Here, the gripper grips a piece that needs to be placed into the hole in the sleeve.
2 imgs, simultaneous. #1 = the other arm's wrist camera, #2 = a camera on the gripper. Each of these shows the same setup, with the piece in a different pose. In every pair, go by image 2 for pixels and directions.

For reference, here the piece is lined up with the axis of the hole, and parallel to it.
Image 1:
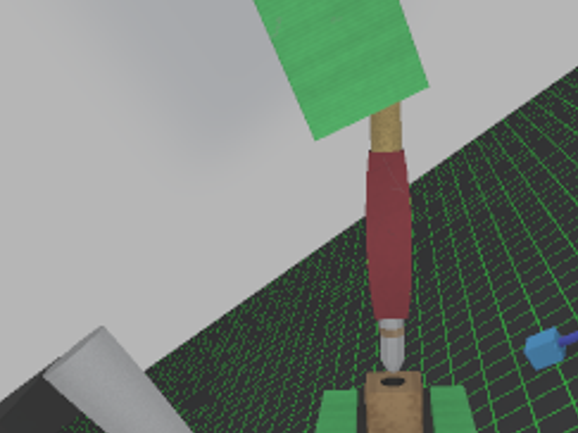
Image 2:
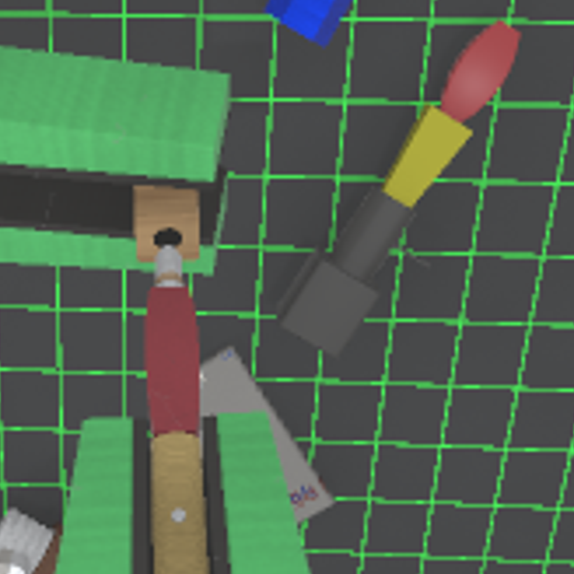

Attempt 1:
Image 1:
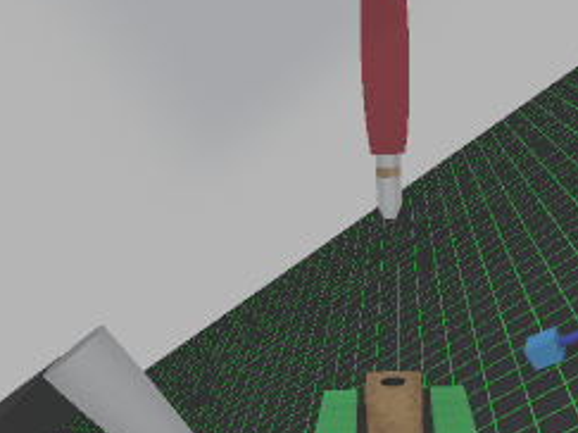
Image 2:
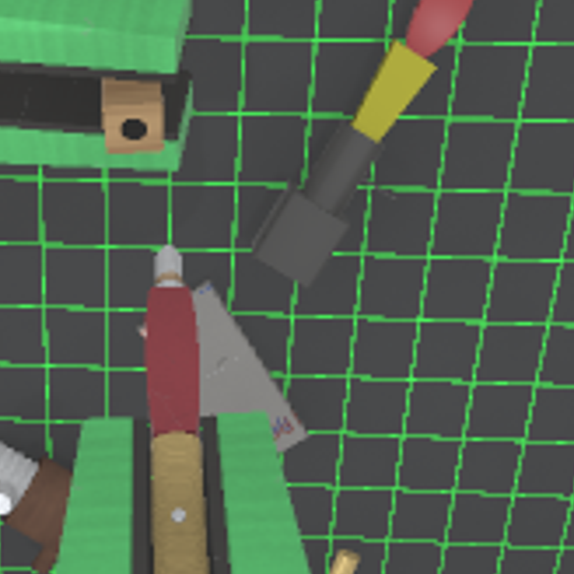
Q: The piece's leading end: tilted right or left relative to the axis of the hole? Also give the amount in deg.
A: 0 degrees
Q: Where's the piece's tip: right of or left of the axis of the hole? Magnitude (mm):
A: Right, 4.2 mm

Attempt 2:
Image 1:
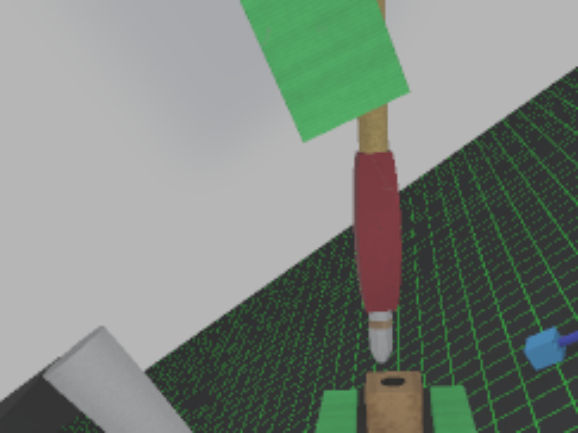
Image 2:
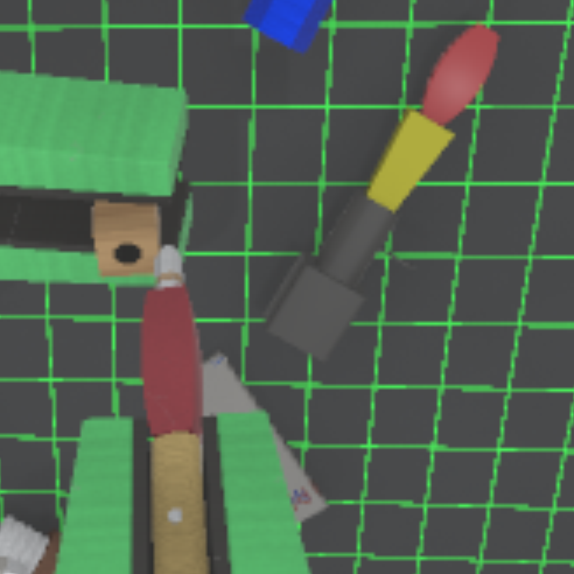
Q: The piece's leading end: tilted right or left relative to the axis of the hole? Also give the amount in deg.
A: 0 degrees
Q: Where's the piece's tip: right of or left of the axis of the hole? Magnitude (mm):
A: Right, 5.4 mm
